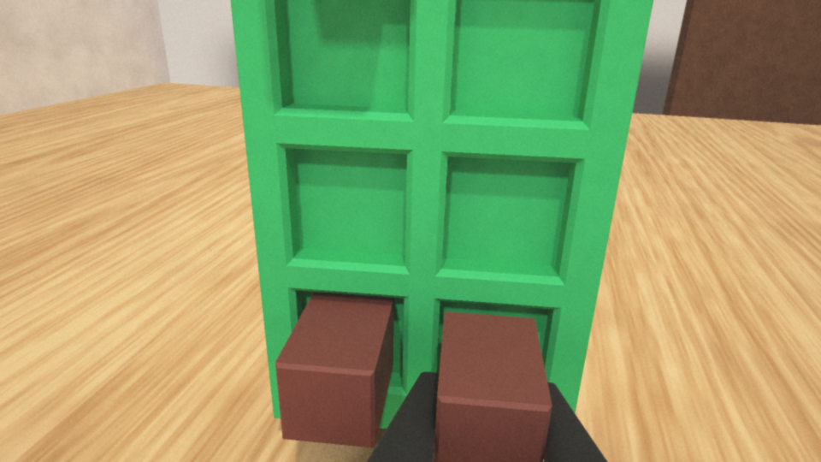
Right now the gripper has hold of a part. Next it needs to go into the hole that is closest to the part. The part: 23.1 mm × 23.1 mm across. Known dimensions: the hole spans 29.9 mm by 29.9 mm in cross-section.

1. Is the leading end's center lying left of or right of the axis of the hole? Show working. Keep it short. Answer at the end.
Leading end at [485, 349], hole at [491, 355]
Gap along the axis ≈ 2.0 mm
Pushed straight in, it lands at [485, 345]
Its miss has a component of 5.8 px left
Scale that way ≈ 3.7 px/mm
Offset = 5.8 / 3.7 = 1.6 mm
Answer: left
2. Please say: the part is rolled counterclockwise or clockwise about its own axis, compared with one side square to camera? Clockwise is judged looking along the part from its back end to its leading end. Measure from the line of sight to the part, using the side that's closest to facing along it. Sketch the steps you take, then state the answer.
Across its leading end, its midline runs from [446, 346] to [525, 353]
Square to the camera, that would run from [446, 350] to [526, 349]
So it's rolled about 6° clockwise
Answer: clockwise
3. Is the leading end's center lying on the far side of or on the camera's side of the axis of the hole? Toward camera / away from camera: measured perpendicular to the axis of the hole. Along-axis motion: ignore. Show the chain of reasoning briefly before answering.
Leading end at [485, 349], hole at [491, 355]
Gap along the axis ≈ 2.0 mm
Pushed straight in, it lands at [485, 345]
Its miss has a component of 9.6 px towards the camera
Scale that way ≈ 3.06 px/mm
Offset = 9.6 / 3.06 = 3.1 mm
Answer: camera's side
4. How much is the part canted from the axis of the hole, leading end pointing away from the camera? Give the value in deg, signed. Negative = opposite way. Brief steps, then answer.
If it were straight, the part would be seen about 36° from end-on
It's seen about 36° from end-on
Its back end leans 36 - 36 = 0°
Answer: 0
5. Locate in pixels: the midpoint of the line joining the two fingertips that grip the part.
[486, 386]
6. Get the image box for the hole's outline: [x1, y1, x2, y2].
[434, 303, 554, 403]
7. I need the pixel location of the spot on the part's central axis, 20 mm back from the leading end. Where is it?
[487, 400]
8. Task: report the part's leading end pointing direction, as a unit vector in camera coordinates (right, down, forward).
[0.10, -0.40, 0.91]
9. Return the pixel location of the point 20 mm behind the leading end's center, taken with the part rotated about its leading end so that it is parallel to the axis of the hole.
[487, 400]
